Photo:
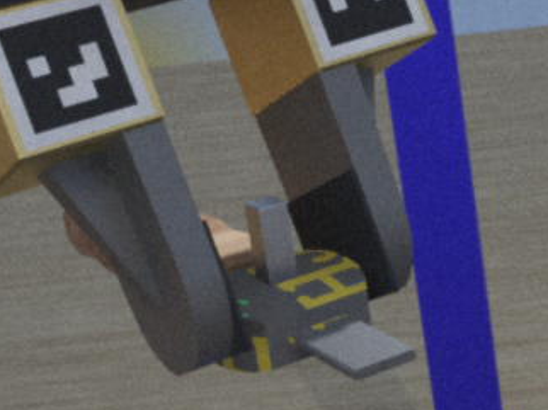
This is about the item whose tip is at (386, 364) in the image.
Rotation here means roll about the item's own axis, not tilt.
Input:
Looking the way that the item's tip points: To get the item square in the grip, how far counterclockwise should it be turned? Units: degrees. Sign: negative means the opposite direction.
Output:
-3
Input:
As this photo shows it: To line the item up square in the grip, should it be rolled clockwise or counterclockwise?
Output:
counterclockwise
